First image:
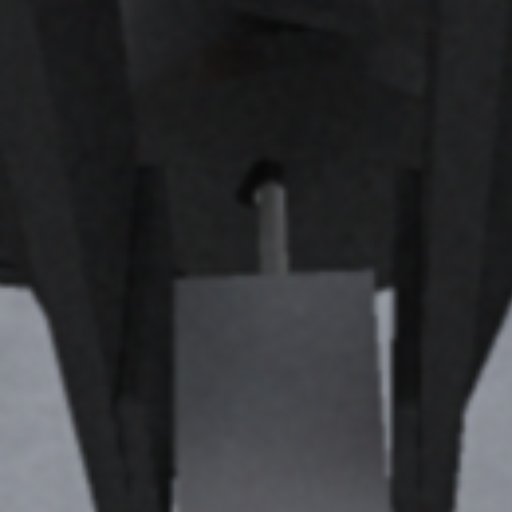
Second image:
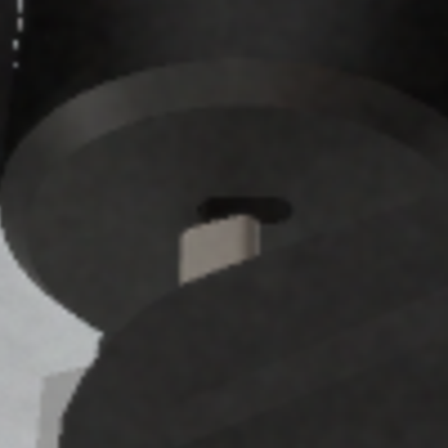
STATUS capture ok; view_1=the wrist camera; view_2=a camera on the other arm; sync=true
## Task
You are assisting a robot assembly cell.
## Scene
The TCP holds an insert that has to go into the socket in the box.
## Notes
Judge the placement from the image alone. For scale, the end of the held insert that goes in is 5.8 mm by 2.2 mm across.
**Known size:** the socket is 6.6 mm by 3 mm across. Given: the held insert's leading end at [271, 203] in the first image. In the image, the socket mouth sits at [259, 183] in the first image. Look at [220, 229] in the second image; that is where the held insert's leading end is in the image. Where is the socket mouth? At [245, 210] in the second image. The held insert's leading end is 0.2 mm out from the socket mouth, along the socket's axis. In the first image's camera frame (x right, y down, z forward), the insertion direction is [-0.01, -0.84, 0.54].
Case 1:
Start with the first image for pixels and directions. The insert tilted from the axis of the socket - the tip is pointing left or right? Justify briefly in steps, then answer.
Tip at [271, 203]
30 mm back along its center line: [284, 498]
If it were straight, that would be at [267, 495]
The difference has a component of 17.1 px right
At about 12.55 px/mm, that's 17.1 / 12.55 = 1.4 mm
Its tail end leans asin(1.4 / 30) = 3° that way, so its tip points left
Final answer: left
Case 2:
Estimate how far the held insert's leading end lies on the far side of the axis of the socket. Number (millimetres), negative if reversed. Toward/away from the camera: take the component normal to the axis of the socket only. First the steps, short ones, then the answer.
The first image: tip at [271, 203], socket at [259, 183]
The second image: tip at [220, 229], socket at [245, 210]
Let g be the gap along the axis, d the offset away from the first image's camera, and s the offset to the right in the first image
s ≈ 1.1 mm
In the first image it looks 1.7 mm out along the axis: 0.76 g + 0.65 d = 1.7
In the second image it looks -1.7 mm across the axis (right is positive): -0.9 d + 0.43 s = -1.7
Solving: g = 0.2 mm, d = 2.4 mm
Final answer: 2.4
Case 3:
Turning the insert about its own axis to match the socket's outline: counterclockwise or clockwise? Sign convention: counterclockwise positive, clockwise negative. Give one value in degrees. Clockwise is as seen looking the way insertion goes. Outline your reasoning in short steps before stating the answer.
Across its tip, its midline runs from [259, 204] to [284, 202]
Matched to the socket, that would run from [260, 200] to [283, 206]
So it's rolled about 25° counterclockwise
Final answer: -25
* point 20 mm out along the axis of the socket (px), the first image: [255, 372]
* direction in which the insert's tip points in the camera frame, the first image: [-0.05, -0.85, 0.52]
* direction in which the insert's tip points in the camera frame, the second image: [0.00, -0.79, 0.61]
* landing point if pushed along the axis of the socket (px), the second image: [220, 227]
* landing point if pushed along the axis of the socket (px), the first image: [271, 201]
